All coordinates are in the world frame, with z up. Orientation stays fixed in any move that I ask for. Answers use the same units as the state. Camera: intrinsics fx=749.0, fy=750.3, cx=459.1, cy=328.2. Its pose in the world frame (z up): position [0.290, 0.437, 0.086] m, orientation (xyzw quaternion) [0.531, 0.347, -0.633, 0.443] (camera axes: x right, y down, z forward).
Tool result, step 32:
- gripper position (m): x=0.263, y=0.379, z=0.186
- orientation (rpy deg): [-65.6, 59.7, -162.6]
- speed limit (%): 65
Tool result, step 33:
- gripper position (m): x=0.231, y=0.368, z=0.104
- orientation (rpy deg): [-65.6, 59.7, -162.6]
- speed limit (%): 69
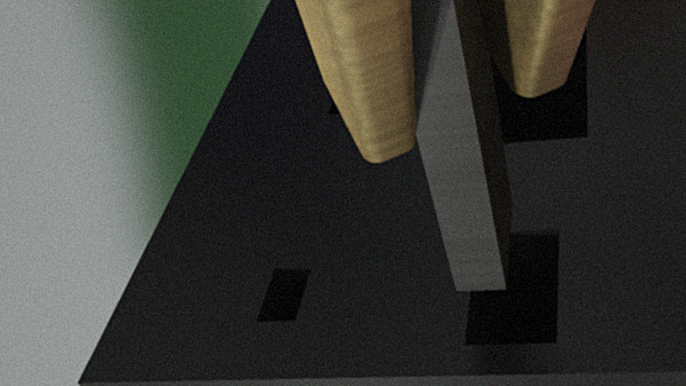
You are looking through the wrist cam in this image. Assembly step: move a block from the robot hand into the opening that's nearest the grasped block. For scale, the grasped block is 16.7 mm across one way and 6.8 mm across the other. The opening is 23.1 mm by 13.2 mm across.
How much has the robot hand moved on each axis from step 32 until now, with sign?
x=-0.032, y=-0.011, z=-0.082
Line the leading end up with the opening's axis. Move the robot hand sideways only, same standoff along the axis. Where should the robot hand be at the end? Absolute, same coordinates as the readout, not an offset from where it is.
x=0.230, y=0.368, z=0.101
